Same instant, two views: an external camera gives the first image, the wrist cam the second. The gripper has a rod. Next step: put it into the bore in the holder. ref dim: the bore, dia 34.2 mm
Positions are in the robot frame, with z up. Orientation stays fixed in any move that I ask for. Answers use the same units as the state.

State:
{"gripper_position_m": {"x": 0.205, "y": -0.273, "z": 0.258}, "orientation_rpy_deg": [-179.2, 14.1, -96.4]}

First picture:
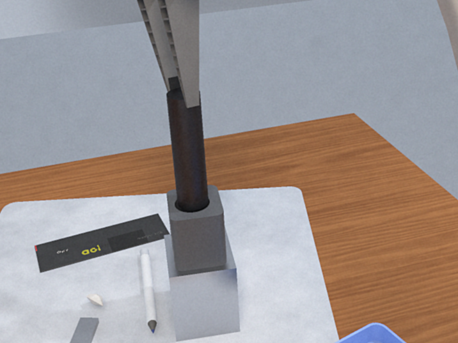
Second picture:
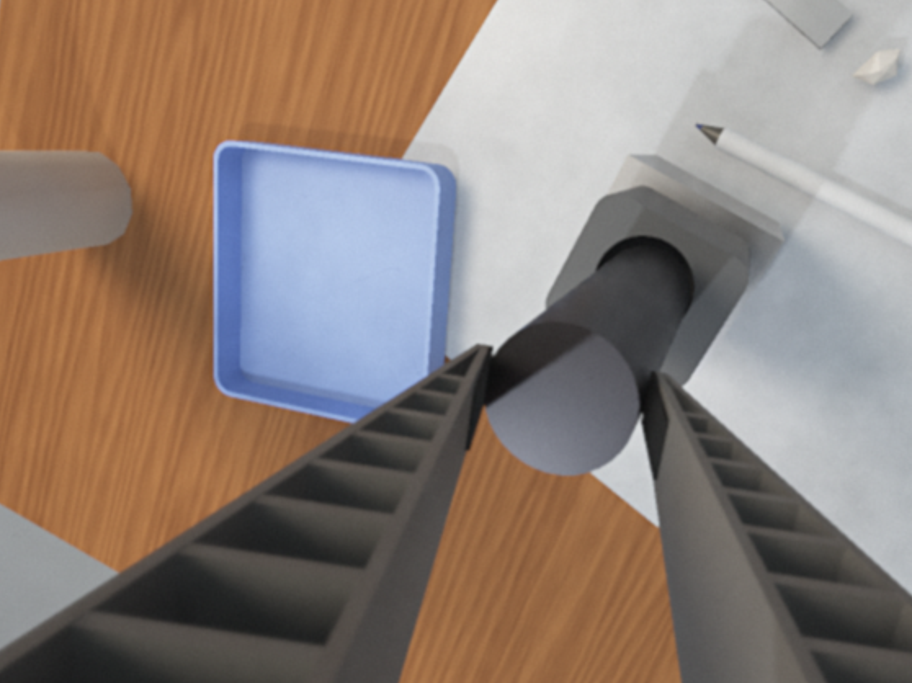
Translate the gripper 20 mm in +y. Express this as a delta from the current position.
{"x": 0.000, "y": 0.020, "z": 0.000}
